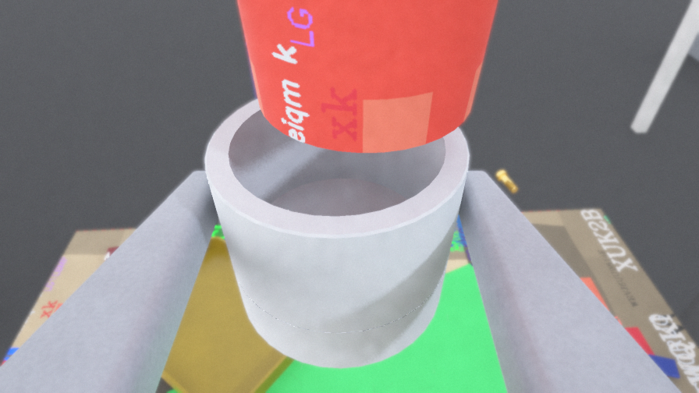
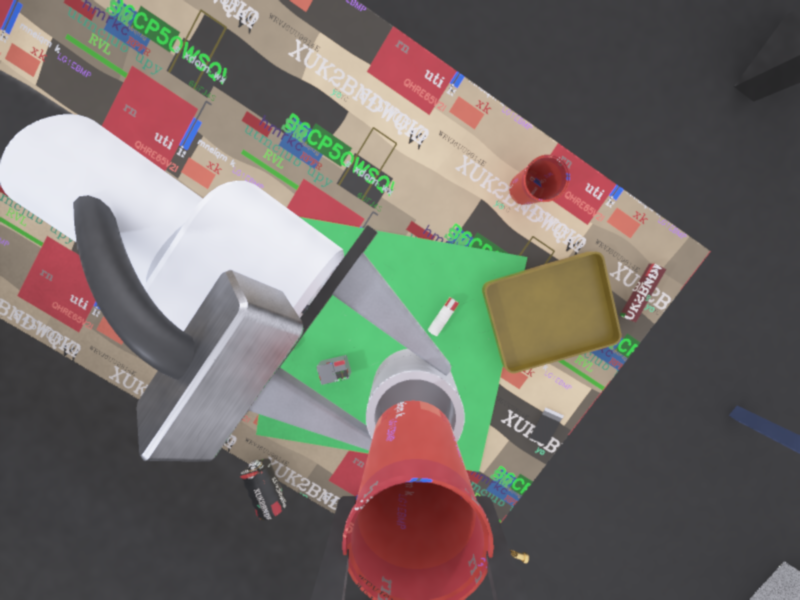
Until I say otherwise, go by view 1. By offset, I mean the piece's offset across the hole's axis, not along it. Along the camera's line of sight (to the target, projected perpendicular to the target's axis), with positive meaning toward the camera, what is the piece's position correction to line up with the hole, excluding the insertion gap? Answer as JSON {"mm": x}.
{"mm": 2.6}
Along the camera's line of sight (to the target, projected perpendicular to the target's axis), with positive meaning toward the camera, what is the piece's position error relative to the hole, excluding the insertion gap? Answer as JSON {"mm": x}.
{"mm": -2.6}
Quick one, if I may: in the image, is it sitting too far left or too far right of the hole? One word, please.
right
